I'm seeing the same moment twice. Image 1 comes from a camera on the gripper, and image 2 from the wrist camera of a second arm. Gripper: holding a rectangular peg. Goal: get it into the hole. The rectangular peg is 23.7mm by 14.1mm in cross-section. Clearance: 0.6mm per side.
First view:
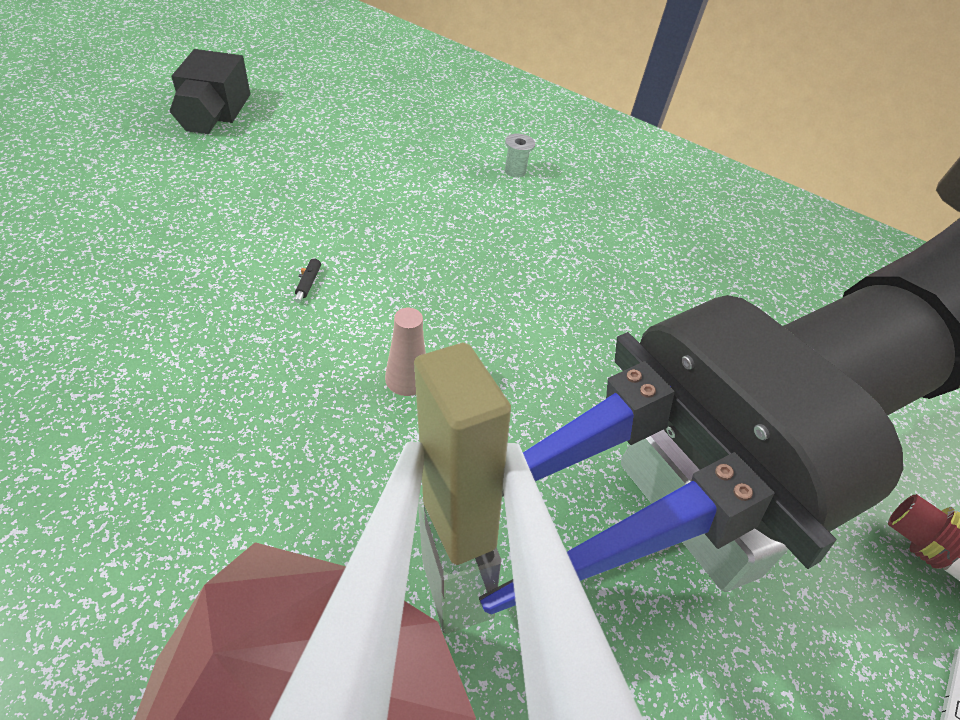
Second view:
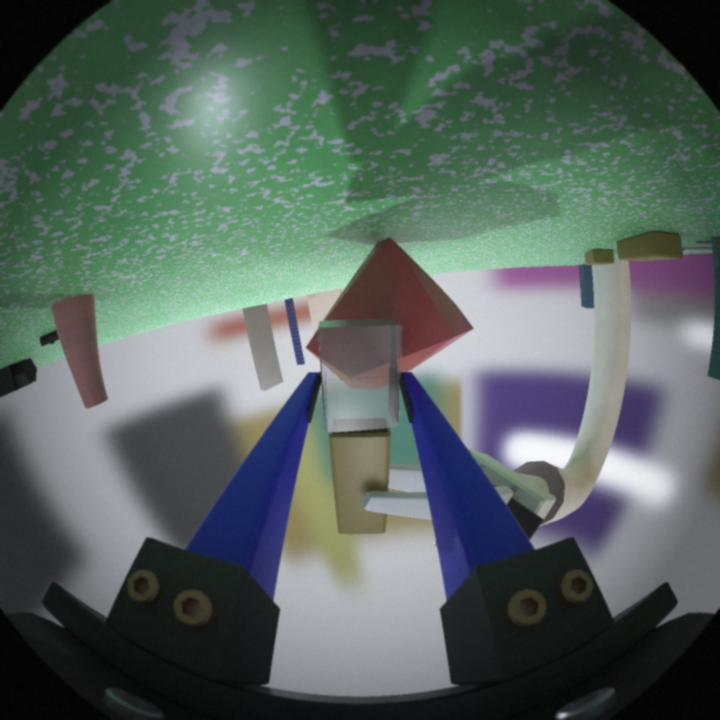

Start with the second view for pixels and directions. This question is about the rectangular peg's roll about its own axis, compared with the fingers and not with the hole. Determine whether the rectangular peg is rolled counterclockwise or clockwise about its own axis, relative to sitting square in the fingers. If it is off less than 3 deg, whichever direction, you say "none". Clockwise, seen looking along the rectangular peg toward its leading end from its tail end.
counterclockwise
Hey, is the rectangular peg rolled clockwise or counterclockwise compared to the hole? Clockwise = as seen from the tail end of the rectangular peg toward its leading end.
counterclockwise
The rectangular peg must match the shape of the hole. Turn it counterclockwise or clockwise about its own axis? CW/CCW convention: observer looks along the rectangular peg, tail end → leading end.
clockwise
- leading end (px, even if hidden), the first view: [459, 524]
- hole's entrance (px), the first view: [458, 529]
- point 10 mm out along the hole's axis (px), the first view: [458, 511]
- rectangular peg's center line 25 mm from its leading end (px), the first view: [459, 474]
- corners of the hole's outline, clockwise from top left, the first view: [421, 501], [469, 488], [497, 560], [445, 576]
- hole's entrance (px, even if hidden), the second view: [359, 418]
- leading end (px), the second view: [359, 425]
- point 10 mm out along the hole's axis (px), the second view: [360, 440]
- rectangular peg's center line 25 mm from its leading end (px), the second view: [360, 474]
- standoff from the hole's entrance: 3 mm
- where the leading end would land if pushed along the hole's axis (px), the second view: [359, 419]
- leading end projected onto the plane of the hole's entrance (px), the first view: [459, 529]
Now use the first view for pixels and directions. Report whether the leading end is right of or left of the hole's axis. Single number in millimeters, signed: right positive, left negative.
0
